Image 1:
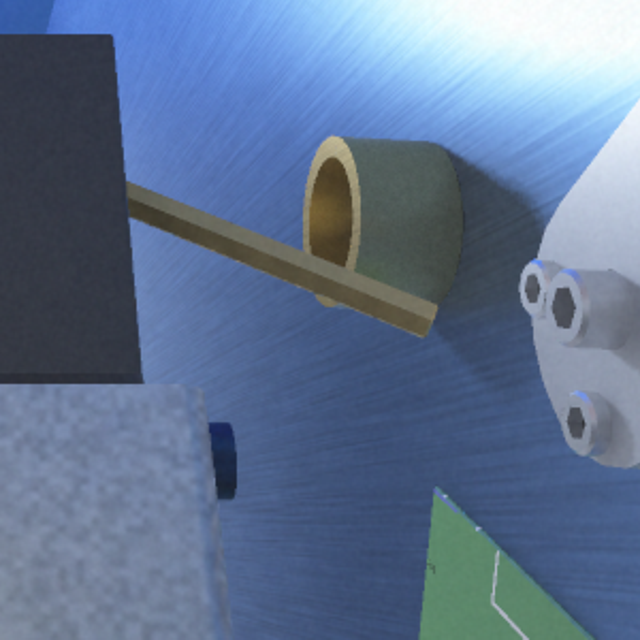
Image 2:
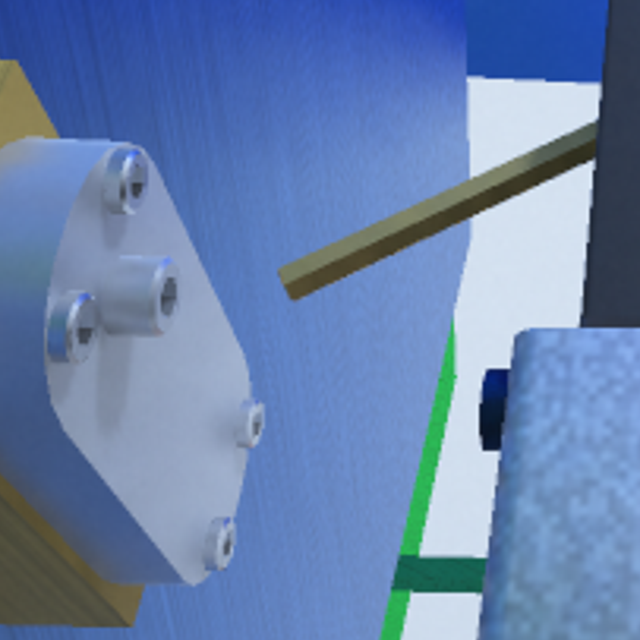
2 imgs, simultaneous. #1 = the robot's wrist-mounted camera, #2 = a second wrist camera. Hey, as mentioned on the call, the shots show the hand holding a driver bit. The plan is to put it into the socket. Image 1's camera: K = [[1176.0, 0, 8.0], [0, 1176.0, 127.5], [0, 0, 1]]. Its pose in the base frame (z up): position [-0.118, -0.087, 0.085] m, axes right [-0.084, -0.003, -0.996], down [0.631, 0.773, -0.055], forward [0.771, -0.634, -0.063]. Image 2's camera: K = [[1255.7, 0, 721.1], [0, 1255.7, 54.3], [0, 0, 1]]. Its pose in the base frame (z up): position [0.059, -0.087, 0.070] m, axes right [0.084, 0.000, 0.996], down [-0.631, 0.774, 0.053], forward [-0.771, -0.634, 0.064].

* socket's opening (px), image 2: (168, 297)
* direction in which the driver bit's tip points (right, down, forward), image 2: [-0.87, 0.41, -0.27]
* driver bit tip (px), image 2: (285, 285)
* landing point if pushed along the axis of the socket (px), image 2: (158, 280)
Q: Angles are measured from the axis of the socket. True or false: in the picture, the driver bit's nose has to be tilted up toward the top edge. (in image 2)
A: True
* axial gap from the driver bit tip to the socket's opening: 10 mm
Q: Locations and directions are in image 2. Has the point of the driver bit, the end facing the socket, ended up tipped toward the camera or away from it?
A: Toward the camera
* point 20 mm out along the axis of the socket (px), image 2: (412, 307)
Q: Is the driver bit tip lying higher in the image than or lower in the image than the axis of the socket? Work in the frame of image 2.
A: higher
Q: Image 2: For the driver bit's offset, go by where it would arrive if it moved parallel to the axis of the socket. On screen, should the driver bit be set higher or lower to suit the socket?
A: lower
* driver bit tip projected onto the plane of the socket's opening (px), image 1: (547, 328)
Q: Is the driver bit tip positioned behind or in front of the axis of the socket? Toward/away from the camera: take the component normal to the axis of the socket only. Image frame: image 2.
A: in front
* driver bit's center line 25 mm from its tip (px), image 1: (160, 212)
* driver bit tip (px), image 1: (432, 322)
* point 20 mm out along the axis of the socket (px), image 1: (327, 296)
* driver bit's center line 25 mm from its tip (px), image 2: (563, 154)
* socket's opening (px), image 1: (563, 307)
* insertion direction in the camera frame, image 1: [1.00, 0.06, 0.06]
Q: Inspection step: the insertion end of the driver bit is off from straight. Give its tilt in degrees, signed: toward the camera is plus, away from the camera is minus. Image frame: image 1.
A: 22°
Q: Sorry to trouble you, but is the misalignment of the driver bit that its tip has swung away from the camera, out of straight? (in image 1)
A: No
